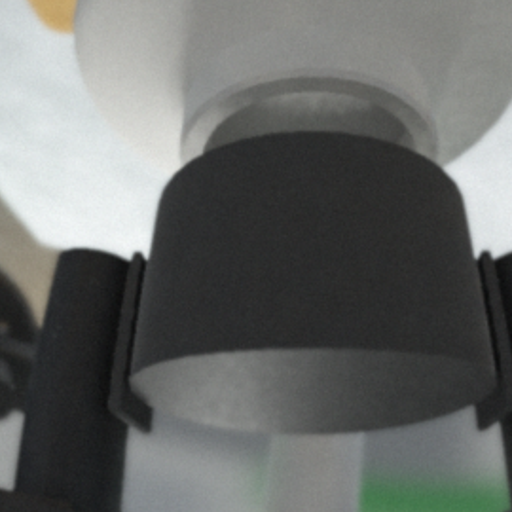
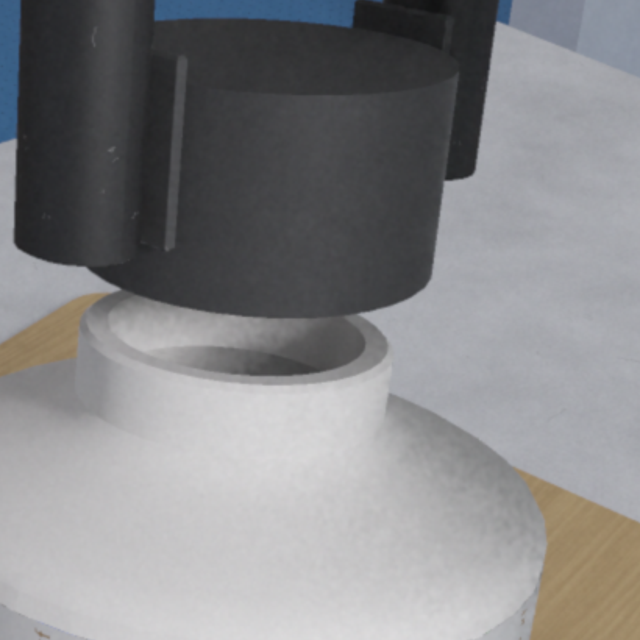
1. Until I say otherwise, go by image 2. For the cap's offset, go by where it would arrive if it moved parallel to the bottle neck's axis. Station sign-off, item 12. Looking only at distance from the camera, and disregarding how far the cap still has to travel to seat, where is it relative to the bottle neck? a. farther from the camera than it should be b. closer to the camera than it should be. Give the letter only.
b

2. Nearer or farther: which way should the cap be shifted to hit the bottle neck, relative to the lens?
Farther

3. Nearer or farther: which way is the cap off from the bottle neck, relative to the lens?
Nearer

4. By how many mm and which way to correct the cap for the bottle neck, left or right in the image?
1 mm left

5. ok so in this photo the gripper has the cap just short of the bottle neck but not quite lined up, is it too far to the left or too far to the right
too far to the right
